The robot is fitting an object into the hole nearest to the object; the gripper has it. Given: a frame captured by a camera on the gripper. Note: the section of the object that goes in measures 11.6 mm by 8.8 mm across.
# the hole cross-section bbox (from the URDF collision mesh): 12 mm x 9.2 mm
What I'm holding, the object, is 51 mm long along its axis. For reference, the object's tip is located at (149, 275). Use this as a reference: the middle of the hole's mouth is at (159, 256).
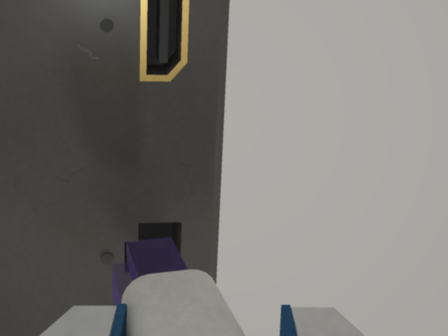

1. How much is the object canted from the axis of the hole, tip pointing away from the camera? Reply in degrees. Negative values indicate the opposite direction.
+1

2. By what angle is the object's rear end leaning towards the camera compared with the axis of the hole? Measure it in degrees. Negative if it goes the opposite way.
+1
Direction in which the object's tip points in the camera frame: [-0.26, -0.21, 0.94]
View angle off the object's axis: 28°

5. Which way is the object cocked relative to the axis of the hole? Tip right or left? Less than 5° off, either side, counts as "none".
Left

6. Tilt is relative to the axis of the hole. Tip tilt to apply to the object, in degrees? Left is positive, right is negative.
-7°
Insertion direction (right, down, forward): [-0.14, -0.25, 0.96]

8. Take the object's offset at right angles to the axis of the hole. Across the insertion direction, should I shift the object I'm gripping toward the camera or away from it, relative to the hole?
I should shift it away from the camera.

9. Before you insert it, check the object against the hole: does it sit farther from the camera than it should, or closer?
Closer

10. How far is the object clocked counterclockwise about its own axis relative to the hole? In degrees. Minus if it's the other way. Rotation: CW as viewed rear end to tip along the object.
+1
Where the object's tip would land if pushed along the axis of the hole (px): (146, 244)
